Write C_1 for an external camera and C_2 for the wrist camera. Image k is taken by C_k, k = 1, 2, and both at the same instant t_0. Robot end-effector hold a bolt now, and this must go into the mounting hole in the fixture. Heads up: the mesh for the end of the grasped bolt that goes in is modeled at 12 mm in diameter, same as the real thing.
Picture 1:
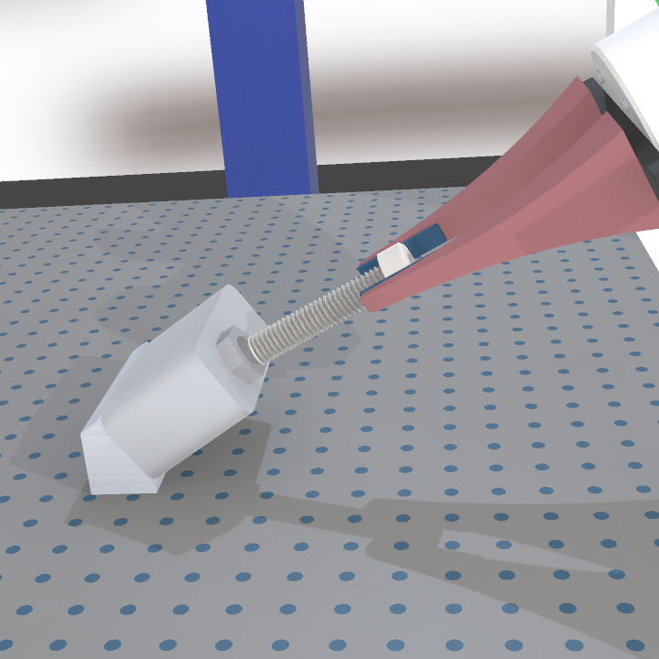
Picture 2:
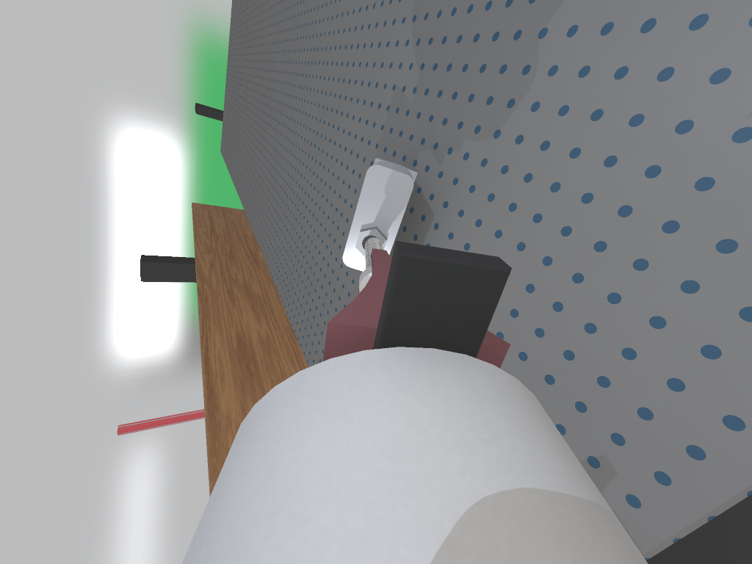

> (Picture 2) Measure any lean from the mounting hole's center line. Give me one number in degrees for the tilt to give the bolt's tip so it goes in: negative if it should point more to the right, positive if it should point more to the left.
-7.1°
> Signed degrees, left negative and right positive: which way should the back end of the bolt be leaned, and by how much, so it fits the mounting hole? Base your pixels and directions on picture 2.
-7.1°
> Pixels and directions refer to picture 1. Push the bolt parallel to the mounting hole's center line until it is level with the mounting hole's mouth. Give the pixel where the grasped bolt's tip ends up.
(251, 353)
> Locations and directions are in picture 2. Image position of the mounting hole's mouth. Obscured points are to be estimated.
(371, 244)
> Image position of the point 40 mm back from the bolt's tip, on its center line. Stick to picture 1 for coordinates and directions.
(350, 299)
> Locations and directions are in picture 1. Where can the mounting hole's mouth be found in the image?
(248, 350)
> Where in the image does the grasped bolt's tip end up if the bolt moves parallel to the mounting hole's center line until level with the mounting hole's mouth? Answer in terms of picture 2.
(373, 244)
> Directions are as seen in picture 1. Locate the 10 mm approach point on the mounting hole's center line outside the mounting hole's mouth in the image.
(269, 335)
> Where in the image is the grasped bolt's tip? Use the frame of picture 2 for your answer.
(373, 245)
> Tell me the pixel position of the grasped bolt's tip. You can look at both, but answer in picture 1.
(255, 350)
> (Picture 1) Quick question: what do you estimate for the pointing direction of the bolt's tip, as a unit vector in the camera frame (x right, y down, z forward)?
[-0.85, 0.47, 0.23]
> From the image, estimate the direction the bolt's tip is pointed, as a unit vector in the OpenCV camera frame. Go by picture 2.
[-0.04, -0.43, 0.90]
